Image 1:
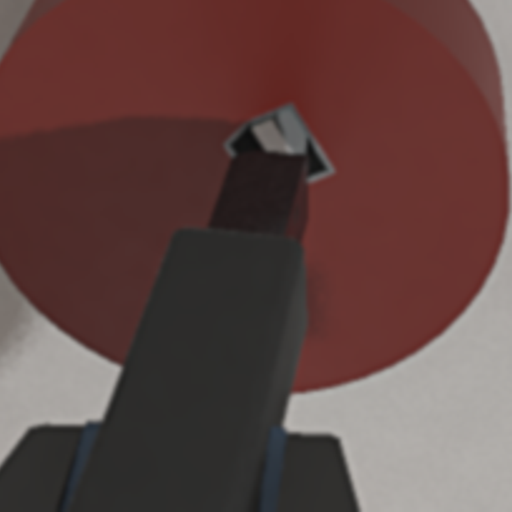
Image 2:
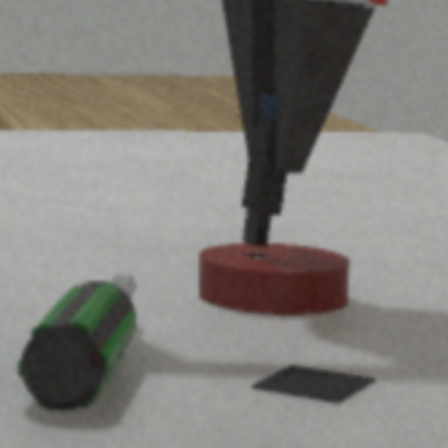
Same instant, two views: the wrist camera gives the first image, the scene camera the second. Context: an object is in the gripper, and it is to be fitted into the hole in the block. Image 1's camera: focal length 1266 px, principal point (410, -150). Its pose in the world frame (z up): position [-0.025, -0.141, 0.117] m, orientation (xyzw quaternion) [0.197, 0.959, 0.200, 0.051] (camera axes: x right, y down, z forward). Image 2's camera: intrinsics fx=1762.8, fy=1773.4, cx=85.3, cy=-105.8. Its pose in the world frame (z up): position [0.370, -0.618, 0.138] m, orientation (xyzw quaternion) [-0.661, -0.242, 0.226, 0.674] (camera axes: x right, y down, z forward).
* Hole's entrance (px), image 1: (276, 152)
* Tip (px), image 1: (271, 180)
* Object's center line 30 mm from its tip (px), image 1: (186, 461)
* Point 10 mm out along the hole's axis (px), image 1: (263, 220)
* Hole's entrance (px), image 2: (255, 255)
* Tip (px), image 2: (256, 243)
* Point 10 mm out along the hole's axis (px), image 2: (256, 227)
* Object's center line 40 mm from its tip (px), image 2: (272, 135)
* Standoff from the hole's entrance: 4.2 mm
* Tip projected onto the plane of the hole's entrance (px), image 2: (255, 255)
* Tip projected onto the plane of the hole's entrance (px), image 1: (276, 152)
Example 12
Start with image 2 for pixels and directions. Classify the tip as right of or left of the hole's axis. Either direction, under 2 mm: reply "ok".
ok
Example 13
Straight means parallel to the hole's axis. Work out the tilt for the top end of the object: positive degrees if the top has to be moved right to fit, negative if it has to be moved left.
-7°
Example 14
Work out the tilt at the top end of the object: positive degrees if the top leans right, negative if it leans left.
+7°
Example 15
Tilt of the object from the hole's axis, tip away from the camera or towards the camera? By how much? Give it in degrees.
Away, 2°
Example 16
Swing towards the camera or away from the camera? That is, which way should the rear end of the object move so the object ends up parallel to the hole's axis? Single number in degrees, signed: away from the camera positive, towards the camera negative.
2
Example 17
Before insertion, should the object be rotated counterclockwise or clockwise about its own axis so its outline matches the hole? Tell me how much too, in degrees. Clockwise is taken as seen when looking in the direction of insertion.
Counterclockwise, 28°
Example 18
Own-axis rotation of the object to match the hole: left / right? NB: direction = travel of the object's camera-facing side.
Right
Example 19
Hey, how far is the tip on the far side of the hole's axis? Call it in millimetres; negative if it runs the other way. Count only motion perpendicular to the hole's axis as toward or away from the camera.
0.0
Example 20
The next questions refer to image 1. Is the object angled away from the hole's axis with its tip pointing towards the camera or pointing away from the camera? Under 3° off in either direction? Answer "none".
Towards
